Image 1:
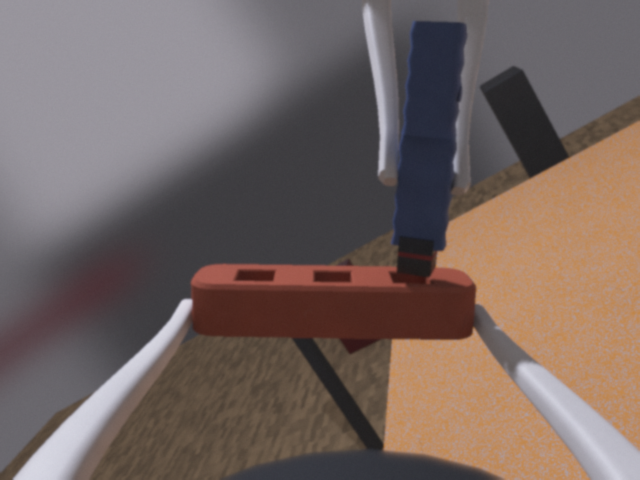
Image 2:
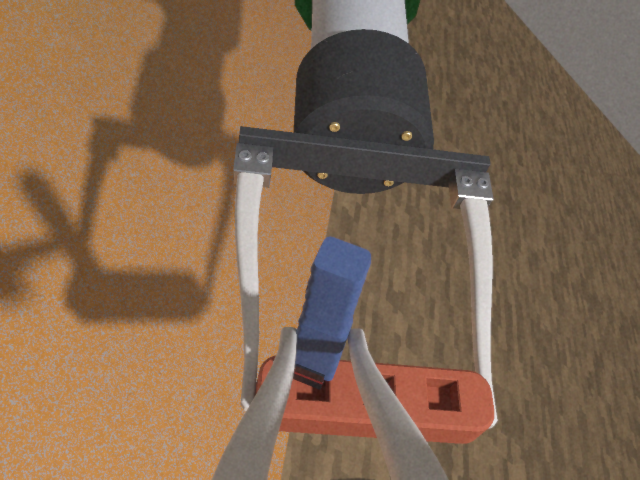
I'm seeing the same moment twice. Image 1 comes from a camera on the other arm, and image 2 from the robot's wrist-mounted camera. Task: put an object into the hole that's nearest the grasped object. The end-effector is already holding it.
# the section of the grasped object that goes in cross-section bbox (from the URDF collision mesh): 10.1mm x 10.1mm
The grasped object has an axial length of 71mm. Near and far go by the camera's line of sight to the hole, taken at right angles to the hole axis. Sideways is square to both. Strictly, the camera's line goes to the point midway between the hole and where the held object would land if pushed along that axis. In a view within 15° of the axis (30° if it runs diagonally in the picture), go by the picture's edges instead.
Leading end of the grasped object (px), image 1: [416, 270]
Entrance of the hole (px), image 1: [410, 277]
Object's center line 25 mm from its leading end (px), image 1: [424, 189]
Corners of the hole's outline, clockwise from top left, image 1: [389, 271], [426, 272], [432, 283], [393, 282]
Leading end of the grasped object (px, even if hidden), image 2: [311, 372]
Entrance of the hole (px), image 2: [313, 384]
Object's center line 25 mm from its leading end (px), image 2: [320, 339]
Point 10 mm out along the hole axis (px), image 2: [317, 373]
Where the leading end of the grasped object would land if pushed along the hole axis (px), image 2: [310, 376]
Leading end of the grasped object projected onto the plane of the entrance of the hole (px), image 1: [415, 280]

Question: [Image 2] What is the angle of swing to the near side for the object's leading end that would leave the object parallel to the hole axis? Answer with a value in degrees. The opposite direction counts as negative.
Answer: -2

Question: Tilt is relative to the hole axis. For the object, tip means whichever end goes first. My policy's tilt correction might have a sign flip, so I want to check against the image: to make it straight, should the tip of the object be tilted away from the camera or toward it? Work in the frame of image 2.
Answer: The tip should be tilted away from the camera.

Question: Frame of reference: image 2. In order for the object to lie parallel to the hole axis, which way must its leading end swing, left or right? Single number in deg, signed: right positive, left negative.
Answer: -2

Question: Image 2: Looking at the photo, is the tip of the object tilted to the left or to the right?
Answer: To the right.

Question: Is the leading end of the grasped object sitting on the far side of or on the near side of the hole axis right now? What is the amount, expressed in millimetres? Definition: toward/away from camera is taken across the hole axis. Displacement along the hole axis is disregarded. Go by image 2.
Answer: 2.3 mm to the far side

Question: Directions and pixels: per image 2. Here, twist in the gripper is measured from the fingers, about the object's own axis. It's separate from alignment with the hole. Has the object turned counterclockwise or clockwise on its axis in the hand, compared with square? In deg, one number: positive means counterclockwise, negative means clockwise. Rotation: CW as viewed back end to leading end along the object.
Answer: -20

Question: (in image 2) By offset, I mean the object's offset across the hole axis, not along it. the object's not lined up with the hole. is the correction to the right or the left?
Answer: to the right

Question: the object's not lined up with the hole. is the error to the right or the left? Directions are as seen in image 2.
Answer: to the left

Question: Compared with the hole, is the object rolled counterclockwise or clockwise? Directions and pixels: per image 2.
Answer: Clockwise
